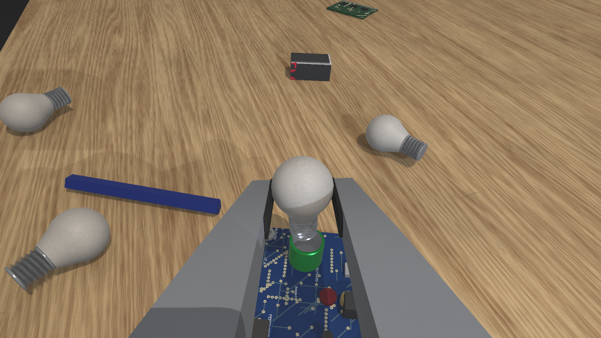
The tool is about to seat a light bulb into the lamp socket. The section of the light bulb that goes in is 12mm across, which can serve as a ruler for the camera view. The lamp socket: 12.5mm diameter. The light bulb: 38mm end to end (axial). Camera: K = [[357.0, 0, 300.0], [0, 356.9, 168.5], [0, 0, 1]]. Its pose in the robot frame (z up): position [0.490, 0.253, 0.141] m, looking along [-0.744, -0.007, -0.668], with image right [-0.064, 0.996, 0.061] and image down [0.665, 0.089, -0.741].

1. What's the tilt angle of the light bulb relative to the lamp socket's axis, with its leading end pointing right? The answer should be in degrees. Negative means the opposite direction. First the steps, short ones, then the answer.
Leading end at [303, 230]
30 mm back along its center line: [302, 179]
If it were straight, that would be at [309, 179]
The difference has a component of 6.7 px left
At about 2.72 px/mm, that's 6.7 / 2.72 = 2.5 mm
Its upper end leans asin(2.5 / 30) = 5° that way, so its leading end points right
=> 5
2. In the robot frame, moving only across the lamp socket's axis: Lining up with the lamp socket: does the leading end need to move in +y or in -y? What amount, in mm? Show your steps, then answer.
Move right ≈ 2.0 mm, along [0.04, 1.00, 0.00]
Move away from the camera ≈ -2.0 mm, along [-1.00, 0.04, 0.00]
y: 2.0 × 1.0 + -2.0 × 0.04 = 1.9 mm
=> +y, 1.9 mm
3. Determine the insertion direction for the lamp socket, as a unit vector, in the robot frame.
[0.00, 0.00, -1.00]
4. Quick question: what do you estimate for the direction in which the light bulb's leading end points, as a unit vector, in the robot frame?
[-0.01, 0.08, -1.00]
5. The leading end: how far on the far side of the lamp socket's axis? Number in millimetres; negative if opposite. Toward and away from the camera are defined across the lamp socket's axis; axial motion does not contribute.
2.0
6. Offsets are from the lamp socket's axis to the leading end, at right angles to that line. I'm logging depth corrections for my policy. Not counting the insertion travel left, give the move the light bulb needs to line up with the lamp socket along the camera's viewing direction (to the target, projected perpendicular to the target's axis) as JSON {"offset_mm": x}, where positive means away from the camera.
{"offset_mm": -2.0}
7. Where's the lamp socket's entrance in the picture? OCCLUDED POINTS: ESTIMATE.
[307, 239]
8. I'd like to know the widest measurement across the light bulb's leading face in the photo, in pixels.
27 px
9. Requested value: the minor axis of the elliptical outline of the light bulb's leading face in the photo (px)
22 px
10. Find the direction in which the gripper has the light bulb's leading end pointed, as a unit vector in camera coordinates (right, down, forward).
[0.02, 0.74, 0.68]
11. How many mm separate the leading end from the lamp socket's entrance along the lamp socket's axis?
3.5 mm
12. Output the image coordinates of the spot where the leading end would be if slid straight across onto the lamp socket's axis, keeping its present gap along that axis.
[307, 234]
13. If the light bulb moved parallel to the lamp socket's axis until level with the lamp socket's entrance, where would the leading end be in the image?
[303, 235]
